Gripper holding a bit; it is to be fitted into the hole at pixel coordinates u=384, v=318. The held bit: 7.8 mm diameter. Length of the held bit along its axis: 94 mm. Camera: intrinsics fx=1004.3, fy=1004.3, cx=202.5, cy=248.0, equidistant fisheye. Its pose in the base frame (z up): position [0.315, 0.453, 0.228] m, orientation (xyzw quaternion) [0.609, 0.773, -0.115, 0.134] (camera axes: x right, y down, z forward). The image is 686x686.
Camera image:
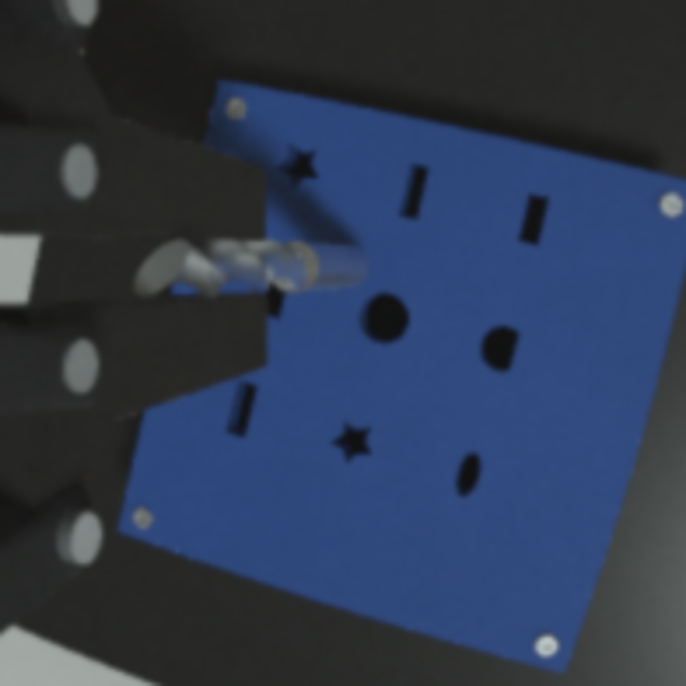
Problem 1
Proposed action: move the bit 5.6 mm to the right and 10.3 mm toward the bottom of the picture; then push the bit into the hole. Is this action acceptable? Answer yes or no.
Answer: Yes. It's already straight, so go ahead.
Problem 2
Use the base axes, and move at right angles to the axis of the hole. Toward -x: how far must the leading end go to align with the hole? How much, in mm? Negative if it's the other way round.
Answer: -8.7
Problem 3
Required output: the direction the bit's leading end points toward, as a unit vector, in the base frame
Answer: [0.00, 0.00, -1.00]
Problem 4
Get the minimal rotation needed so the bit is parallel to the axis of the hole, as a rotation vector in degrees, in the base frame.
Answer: [0, 0, 0]
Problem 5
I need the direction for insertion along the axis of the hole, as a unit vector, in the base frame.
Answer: [0.00, 0.00, -1.00]
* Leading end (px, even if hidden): [349, 266]
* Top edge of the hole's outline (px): [384, 292]
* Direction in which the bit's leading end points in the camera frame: [0.35, 0.02, 0.94]
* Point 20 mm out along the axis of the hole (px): [364, 324]
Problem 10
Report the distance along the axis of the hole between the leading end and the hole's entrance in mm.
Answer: Hard to tell when looking along the axis: roughly 0 to 16 mm. A side view would settle it.
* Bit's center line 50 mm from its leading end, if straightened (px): [278, 266]
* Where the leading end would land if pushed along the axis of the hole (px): [356, 266]
